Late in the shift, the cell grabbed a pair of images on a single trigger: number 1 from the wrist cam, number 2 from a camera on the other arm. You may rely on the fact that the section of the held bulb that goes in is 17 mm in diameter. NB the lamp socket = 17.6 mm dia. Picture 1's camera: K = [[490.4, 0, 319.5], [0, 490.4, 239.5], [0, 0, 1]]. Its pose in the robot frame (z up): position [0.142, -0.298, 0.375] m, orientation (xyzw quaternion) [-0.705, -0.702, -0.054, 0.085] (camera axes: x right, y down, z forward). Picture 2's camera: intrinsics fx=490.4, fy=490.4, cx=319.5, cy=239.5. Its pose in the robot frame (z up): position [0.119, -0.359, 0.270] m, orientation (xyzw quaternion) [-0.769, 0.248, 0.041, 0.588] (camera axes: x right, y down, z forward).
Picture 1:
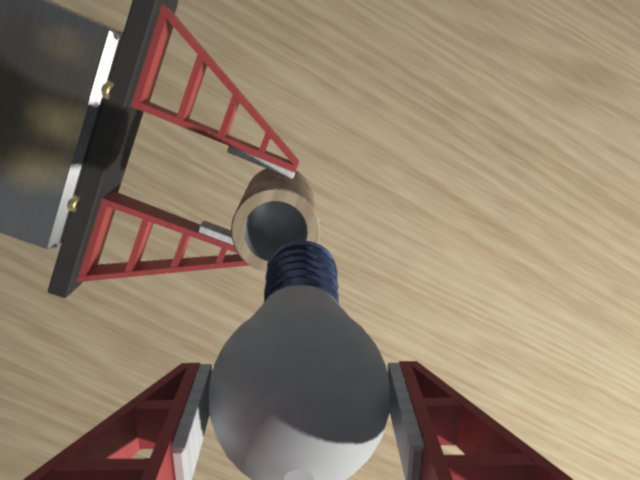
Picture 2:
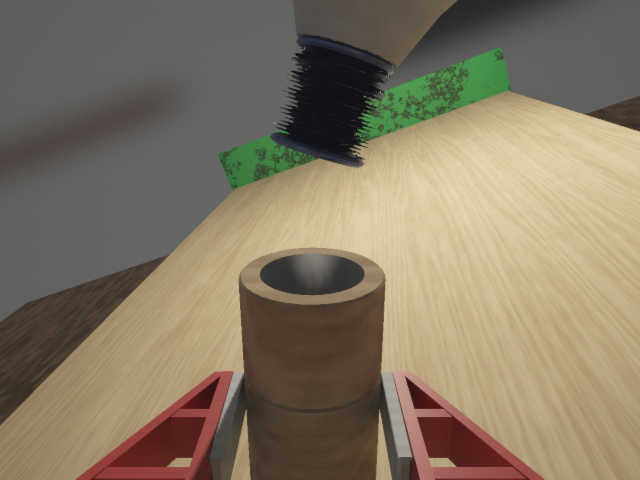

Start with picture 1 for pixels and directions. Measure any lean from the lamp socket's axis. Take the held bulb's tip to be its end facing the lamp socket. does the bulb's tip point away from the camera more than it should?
no
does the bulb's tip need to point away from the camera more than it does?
yes
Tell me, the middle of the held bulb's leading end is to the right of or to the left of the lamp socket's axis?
right
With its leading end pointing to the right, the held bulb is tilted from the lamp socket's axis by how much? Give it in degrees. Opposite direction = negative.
+1
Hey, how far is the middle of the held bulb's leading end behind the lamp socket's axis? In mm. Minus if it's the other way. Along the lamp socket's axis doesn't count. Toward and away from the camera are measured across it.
+3.3
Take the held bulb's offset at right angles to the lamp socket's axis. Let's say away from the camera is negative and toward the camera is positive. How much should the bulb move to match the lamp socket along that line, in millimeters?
+3.3 mm
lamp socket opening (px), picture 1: (275, 232)
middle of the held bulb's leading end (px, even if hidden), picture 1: (301, 267)
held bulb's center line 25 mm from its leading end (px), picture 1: (300, 344)
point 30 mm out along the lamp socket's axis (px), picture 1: (271, 270)
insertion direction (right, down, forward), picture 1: [-0.05, -0.29, 0.96]
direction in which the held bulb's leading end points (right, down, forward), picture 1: [-0.02, -0.57, 0.82]
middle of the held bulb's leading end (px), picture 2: (316, 153)
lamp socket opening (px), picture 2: (312, 272)
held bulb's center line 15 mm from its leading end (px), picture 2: (343, 64)
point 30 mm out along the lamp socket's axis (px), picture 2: (311, 84)
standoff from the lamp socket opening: 18.6 mm
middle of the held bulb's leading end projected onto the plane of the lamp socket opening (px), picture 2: (316, 255)
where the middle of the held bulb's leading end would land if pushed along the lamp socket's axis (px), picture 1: (300, 244)
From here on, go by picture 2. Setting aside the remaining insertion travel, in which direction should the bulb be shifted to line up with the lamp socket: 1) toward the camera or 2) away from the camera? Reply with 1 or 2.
1
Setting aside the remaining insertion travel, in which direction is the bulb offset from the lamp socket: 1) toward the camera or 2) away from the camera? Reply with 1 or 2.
2
